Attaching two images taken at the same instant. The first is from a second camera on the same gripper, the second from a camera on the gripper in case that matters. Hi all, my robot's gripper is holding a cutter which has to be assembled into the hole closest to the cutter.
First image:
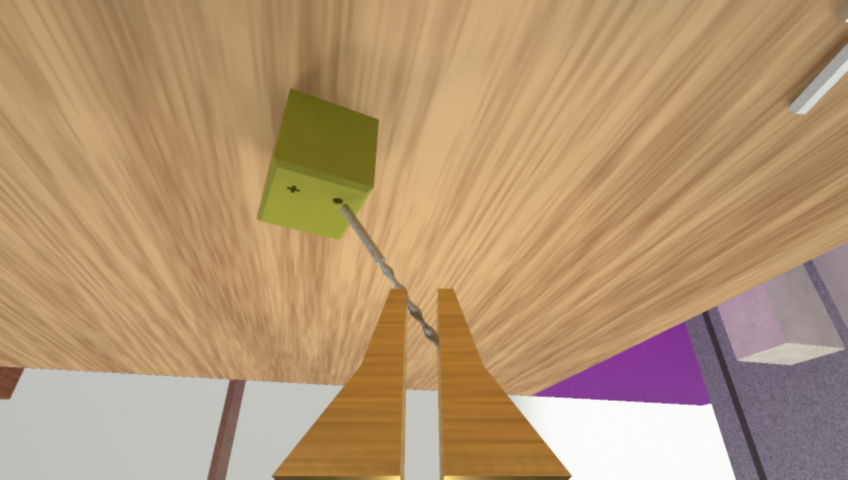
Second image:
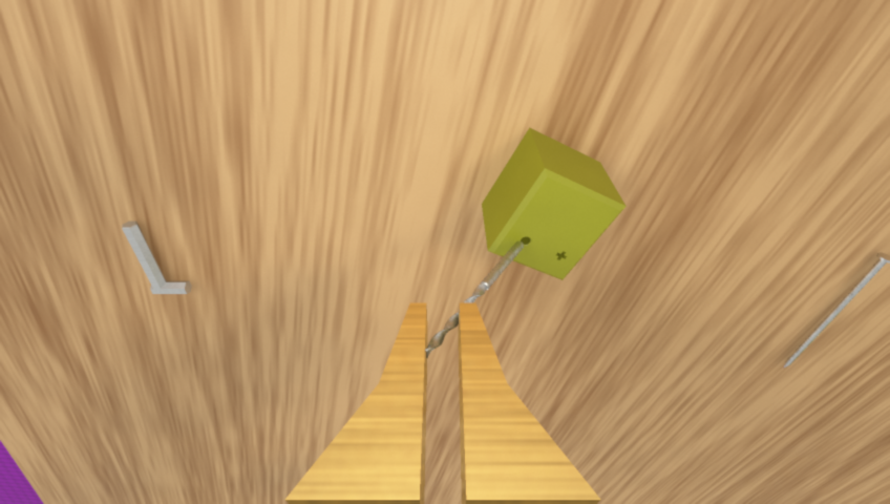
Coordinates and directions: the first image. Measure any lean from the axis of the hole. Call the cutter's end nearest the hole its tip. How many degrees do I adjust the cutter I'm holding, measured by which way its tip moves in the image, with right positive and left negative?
32°
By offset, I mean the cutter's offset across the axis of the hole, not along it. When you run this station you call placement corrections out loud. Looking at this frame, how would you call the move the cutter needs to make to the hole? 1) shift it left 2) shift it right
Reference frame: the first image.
1
